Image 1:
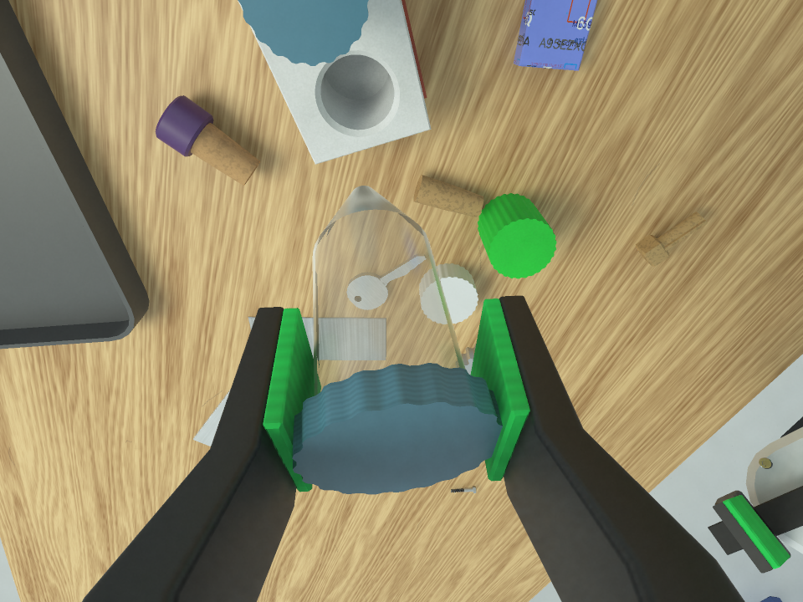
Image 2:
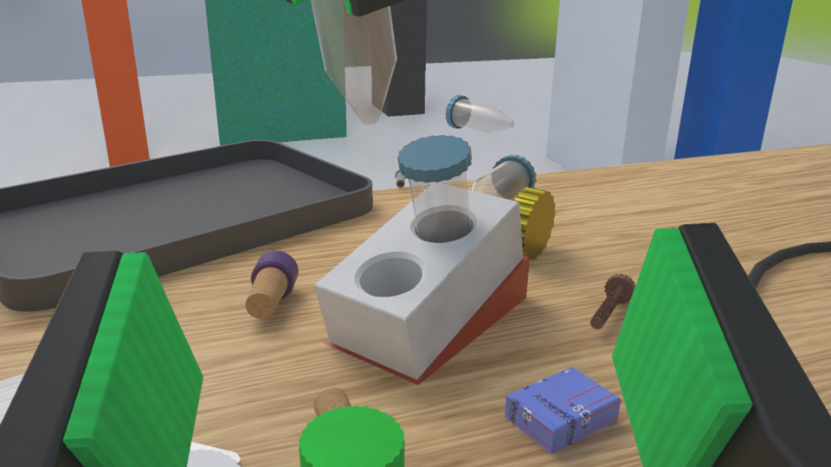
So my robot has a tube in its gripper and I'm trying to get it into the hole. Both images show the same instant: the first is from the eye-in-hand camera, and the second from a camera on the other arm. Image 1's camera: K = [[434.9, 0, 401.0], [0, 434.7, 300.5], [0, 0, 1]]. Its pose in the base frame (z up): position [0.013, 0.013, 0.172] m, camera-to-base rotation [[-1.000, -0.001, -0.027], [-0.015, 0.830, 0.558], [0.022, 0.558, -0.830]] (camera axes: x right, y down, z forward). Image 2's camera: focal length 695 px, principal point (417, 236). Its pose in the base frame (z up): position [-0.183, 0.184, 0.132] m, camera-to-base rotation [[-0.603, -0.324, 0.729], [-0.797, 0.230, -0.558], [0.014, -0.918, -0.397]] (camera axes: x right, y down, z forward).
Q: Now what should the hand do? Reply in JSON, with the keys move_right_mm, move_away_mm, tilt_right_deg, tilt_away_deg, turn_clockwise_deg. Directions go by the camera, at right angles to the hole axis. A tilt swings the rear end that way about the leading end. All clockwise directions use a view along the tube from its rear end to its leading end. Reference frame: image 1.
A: {"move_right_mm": -0.1, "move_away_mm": 4.0, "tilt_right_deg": -3, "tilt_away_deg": -1, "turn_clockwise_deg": 0}
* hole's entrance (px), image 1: (357, 96)
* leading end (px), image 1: (363, 196)
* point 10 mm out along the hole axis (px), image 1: (358, 109)
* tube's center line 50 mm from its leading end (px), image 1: (389, 372)
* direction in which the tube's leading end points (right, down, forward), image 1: [-0.14, -0.74, 0.66]
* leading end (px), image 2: (370, 120)
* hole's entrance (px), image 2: (390, 273)
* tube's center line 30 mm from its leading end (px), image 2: (356, 39)
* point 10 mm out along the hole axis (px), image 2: (386, 253)
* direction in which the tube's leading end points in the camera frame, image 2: [0.11, 0.79, 0.61]
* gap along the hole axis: 66.9 mm
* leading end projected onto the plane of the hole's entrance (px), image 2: (398, 269)
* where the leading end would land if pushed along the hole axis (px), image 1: (357, 84)
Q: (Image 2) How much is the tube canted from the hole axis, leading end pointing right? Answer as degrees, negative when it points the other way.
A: -1.0
